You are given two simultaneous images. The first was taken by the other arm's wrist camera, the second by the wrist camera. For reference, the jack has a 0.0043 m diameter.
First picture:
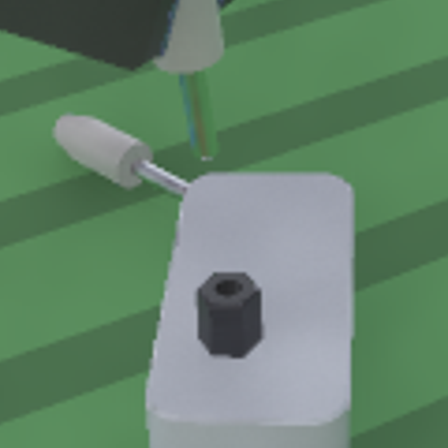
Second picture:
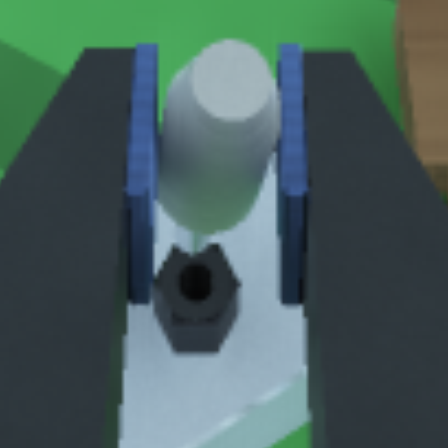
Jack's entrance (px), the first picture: [228, 288]
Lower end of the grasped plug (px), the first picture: [206, 154]
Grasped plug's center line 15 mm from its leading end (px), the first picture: [191, 70]
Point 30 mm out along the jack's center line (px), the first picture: [220, 127]
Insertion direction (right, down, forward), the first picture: [0.11, 0.84, 0.53]
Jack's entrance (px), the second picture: [196, 282]
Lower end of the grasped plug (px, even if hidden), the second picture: [192, 234]
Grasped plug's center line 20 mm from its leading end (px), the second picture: [208, 168]
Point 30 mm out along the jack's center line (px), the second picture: [194, 183]
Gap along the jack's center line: 0.024 m
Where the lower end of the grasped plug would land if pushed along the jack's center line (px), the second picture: [193, 310]
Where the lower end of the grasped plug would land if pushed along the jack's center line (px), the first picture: [213, 281]

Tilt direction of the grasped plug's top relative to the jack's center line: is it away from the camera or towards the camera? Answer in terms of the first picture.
Towards

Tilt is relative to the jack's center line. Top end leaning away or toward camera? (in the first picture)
toward

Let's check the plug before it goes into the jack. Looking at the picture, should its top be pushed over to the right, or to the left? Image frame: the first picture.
Right

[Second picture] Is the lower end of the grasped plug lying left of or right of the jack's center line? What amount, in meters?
0.000 m
